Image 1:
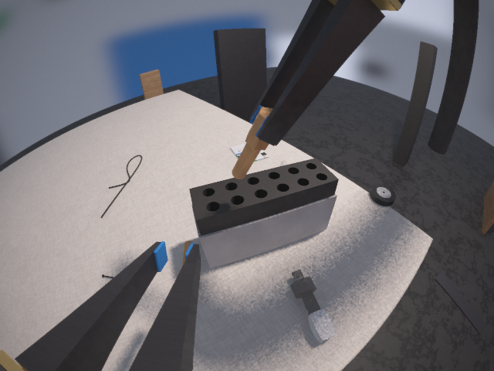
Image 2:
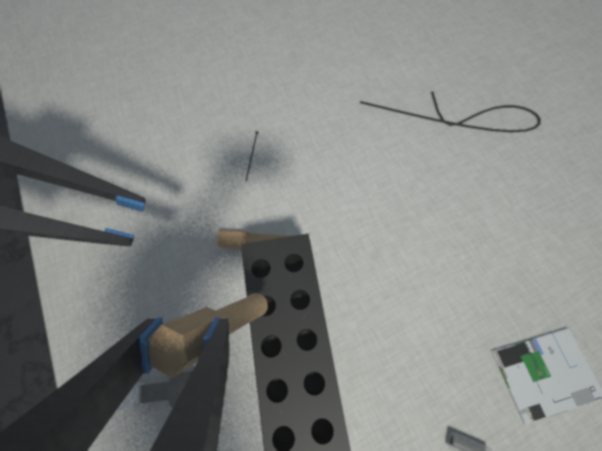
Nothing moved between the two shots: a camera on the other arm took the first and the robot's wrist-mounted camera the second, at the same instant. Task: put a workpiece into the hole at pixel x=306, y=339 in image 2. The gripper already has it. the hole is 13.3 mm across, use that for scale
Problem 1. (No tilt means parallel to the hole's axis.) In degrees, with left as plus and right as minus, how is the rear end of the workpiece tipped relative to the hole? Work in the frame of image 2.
+19°

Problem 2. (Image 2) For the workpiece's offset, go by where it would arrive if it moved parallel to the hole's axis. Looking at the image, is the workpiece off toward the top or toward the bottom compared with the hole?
It's off toward the top of the image.

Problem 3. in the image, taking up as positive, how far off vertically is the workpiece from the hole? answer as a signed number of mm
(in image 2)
+17.7 mm

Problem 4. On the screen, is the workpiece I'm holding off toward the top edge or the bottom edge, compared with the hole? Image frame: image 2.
top

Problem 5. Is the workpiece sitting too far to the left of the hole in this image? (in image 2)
Yes

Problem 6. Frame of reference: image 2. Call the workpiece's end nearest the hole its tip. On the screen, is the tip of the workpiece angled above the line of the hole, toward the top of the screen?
Yes
